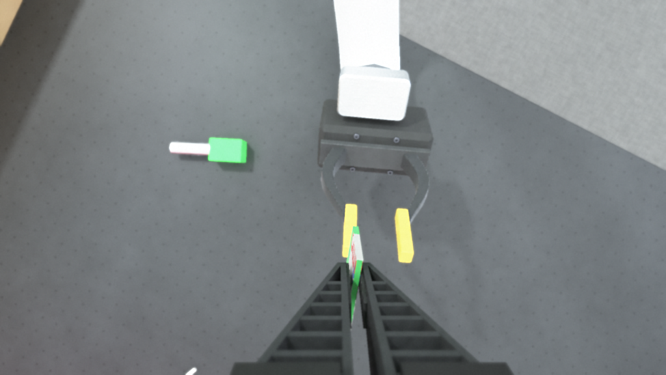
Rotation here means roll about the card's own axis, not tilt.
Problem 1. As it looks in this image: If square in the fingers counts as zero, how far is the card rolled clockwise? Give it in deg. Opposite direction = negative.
9
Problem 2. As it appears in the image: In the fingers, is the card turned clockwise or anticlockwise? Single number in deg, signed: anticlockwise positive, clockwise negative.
-9
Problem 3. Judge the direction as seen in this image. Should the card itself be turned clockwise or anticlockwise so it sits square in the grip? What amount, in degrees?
Anticlockwise, 9°
